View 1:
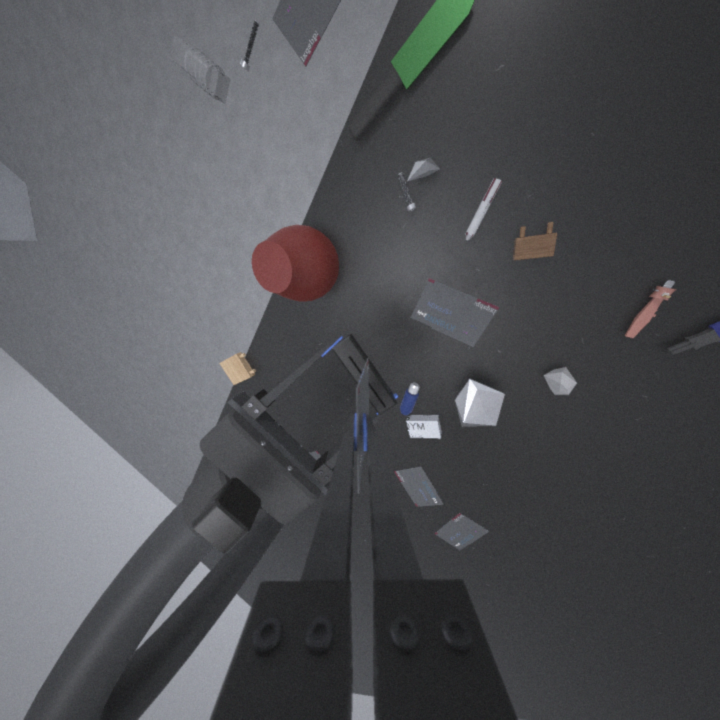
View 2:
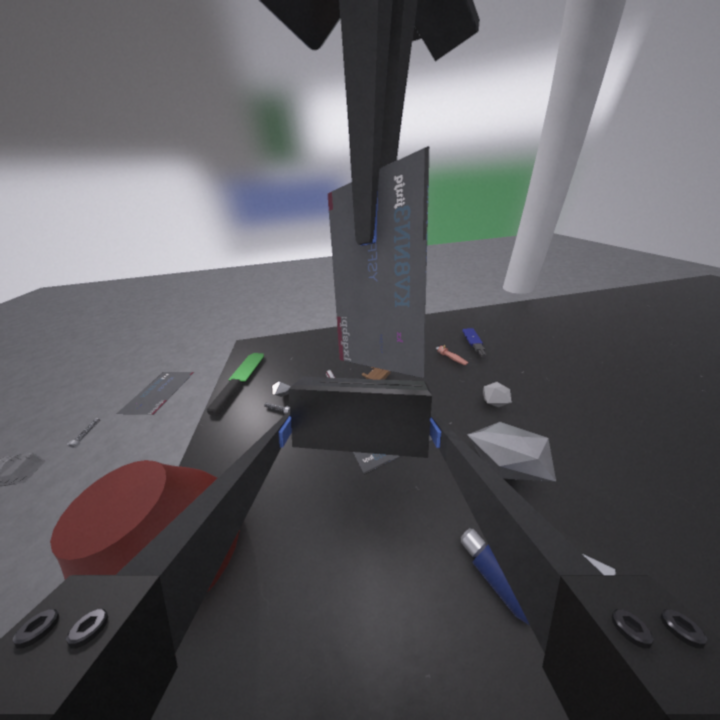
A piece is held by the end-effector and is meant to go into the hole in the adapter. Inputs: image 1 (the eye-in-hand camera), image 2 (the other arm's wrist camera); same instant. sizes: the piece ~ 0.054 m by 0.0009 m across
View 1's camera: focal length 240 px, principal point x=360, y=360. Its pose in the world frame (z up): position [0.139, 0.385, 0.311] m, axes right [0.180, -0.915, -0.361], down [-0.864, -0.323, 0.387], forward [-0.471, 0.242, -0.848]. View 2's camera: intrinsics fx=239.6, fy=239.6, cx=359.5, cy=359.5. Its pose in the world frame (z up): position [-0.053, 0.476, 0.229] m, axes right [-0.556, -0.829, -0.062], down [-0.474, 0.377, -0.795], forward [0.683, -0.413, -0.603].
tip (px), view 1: x=368, y=390
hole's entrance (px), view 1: x=367, y=382
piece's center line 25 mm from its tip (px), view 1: x=366, y=400
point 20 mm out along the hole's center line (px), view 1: x=368, y=388
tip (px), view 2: x=375, y=367
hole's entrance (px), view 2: x=369, y=383
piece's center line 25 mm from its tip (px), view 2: x=374, y=319
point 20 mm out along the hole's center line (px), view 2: x=369, y=346
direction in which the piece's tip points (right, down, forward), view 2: [0.05, 0.96, 0.27]
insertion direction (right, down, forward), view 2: [0.00, 0.98, 0.21]
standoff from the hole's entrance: 0.010 m
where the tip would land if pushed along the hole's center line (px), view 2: x=375, y=385
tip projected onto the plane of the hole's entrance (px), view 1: x=367, y=387
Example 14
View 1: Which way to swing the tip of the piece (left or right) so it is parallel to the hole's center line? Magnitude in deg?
5° left
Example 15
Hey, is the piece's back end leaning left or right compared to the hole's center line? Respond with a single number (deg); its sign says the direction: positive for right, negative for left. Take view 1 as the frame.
-5
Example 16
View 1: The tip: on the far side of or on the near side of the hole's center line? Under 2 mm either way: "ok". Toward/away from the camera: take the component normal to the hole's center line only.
far side
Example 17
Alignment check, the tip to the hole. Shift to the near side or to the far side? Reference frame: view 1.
near side
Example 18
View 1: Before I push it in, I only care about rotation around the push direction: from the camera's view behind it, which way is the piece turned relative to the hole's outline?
Clockwise
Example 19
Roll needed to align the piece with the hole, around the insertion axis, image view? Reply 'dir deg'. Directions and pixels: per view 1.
ccw 34
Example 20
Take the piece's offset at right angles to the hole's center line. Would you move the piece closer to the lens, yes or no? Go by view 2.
No
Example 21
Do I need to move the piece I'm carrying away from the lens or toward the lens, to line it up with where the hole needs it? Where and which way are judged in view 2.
I need to move it away from the lens.
